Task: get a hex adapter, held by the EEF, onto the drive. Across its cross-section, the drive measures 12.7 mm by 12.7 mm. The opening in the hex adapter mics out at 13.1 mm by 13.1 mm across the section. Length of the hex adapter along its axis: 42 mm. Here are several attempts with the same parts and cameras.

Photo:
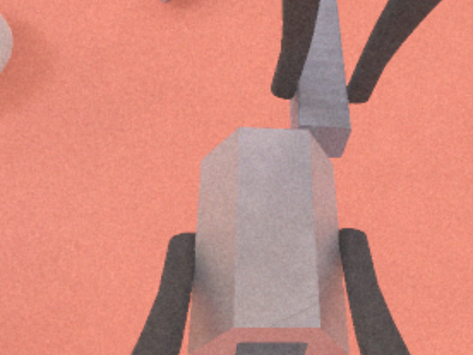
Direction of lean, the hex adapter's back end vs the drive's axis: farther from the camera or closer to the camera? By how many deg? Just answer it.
0 degrees

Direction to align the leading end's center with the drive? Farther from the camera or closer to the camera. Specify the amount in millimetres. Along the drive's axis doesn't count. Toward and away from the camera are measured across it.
Farther, 2.5 mm

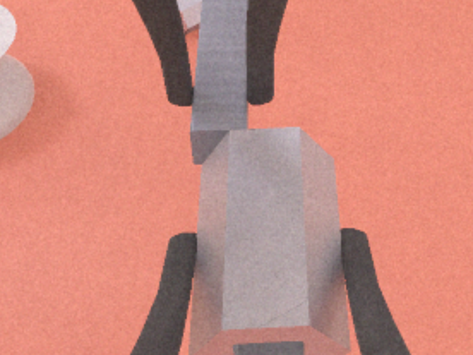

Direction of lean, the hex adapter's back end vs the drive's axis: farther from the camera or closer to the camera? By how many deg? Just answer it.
Farther, 3 degrees

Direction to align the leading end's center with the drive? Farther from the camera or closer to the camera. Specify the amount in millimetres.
Closer, 4.0 mm
